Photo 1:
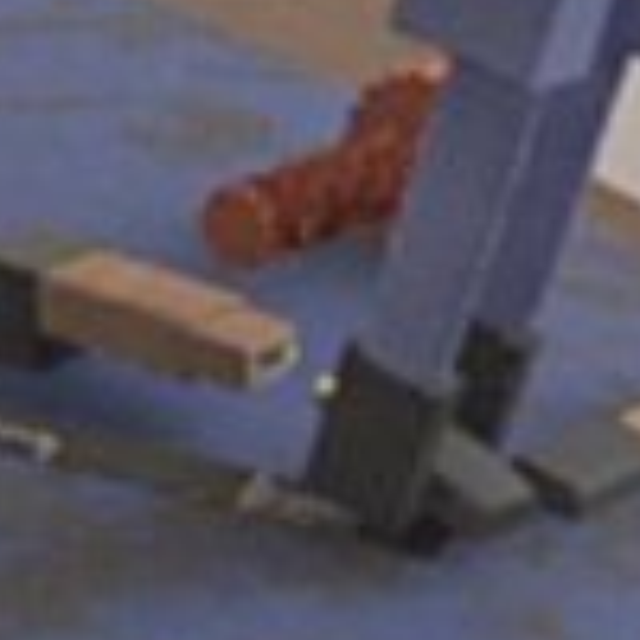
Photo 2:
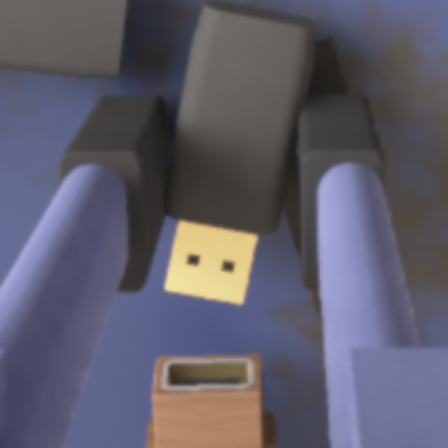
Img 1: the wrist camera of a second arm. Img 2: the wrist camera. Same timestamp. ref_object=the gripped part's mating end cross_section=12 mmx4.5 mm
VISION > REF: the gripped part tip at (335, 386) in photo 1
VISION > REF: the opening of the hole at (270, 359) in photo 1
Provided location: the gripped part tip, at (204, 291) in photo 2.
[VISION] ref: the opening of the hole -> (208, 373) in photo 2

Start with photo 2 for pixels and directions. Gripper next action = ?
Tilt the gripped part's back end 13° left and 9° toward the camera, pivoting on its tip. Shift the gripped part 0.8 mm toward the camera. Then slide it straight in.
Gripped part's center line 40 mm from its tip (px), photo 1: (490, 505)
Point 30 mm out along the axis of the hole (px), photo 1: (406, 408)
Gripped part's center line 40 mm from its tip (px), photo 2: (255, 40)
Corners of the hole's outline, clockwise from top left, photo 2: (168, 363), (249, 361), (248, 384), (165, 386)
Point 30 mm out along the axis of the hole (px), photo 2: (200, 206)
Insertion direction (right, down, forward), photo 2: [0.02, 0.94, 0.33]
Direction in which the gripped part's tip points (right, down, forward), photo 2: [-0.20, 0.97, 0.16]
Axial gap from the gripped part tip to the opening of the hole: 14.7 mm
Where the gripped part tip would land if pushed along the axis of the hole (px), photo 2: (208, 370)
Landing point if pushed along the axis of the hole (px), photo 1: (269, 363)

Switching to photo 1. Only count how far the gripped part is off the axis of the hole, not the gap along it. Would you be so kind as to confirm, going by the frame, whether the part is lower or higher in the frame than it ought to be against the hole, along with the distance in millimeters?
Lower, 0.7 mm

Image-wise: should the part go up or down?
Up
